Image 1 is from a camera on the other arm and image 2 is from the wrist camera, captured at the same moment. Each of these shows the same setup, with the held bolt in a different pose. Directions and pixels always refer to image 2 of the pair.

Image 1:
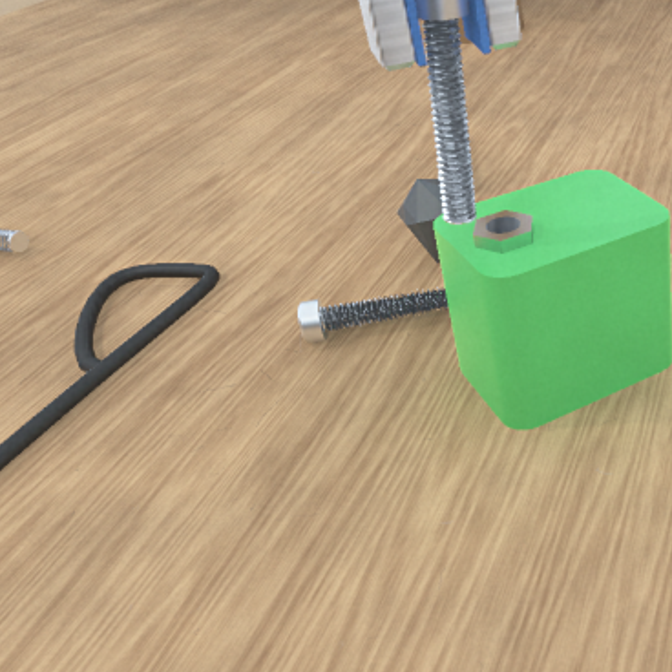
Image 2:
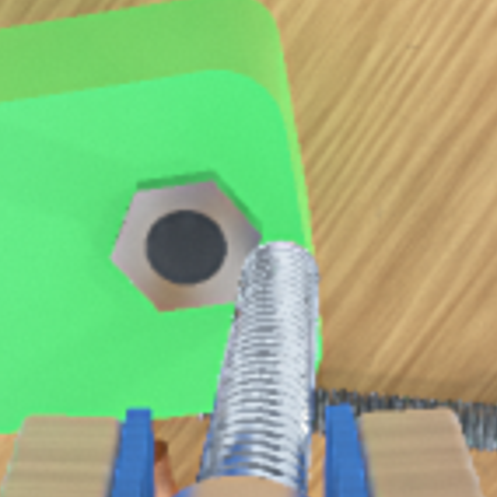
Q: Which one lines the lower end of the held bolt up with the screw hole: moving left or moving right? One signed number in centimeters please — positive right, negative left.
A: -1.2
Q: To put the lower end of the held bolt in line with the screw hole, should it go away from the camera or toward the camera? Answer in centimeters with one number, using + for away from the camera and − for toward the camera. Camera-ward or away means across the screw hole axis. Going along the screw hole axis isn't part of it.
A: -0.1

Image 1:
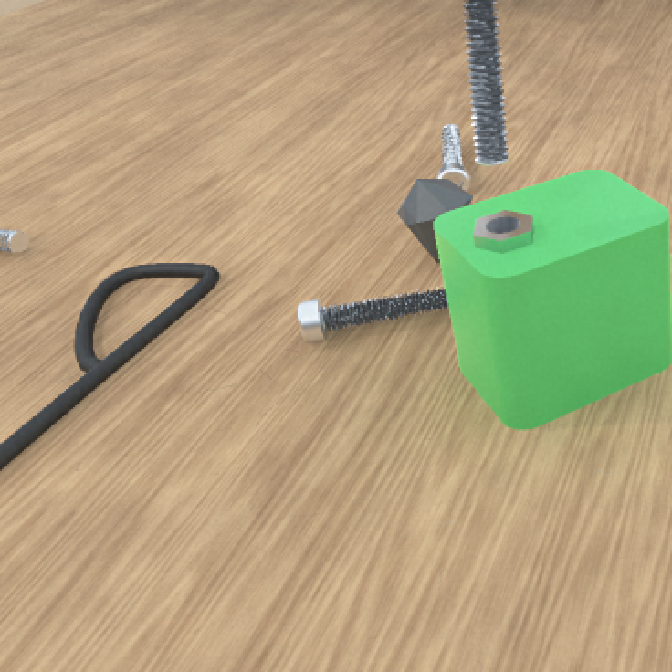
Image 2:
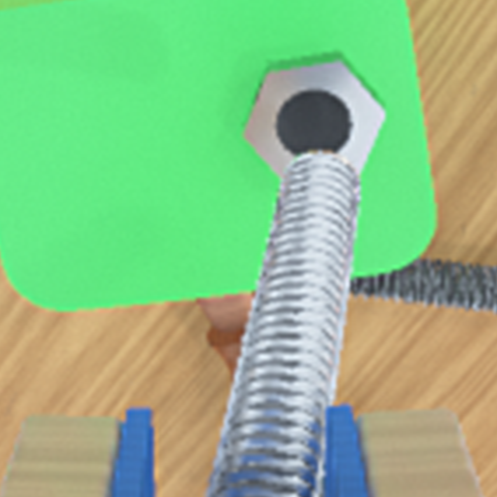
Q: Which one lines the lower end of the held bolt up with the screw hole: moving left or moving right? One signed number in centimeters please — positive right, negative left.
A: -0.1
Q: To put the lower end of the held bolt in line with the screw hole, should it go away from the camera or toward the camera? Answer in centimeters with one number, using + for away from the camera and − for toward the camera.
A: +0.1

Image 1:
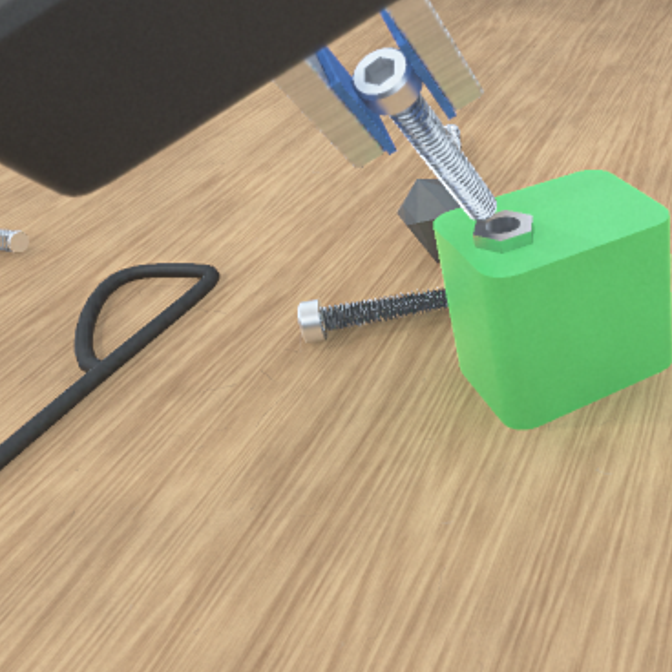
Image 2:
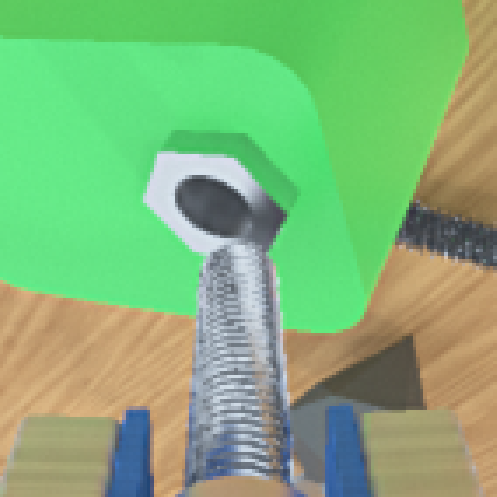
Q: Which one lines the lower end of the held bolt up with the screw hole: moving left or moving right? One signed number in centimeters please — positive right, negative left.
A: -0.7
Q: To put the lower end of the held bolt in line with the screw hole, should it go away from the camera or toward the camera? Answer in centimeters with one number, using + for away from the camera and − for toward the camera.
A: -0.6

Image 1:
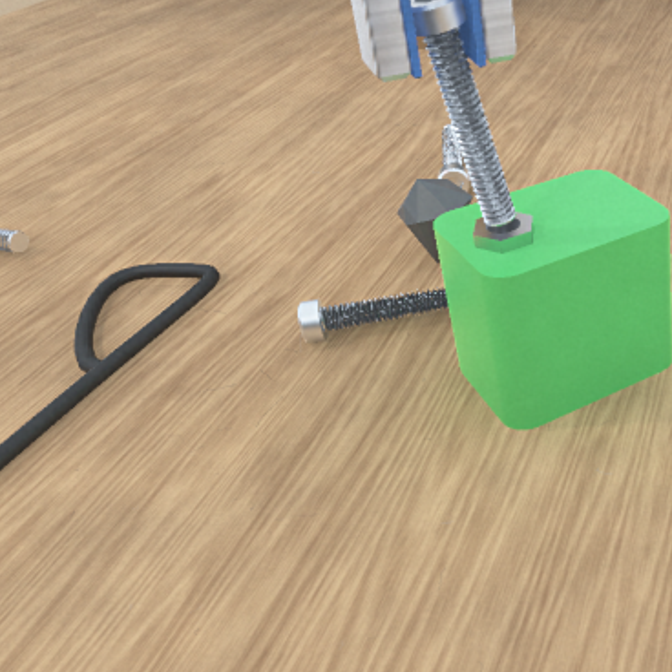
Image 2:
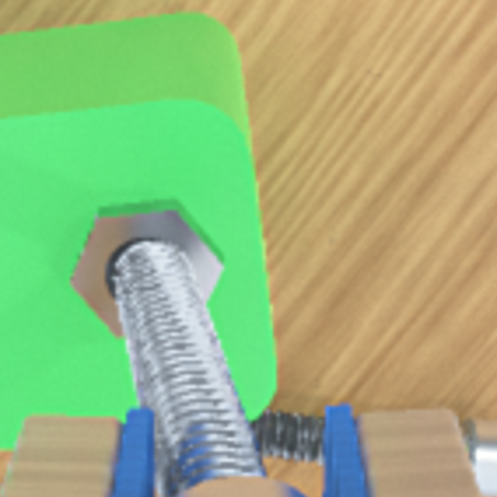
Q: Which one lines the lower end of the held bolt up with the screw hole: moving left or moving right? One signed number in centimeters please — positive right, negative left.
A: -0.1
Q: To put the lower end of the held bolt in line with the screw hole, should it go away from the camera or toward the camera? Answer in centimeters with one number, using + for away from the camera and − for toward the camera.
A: +0.2
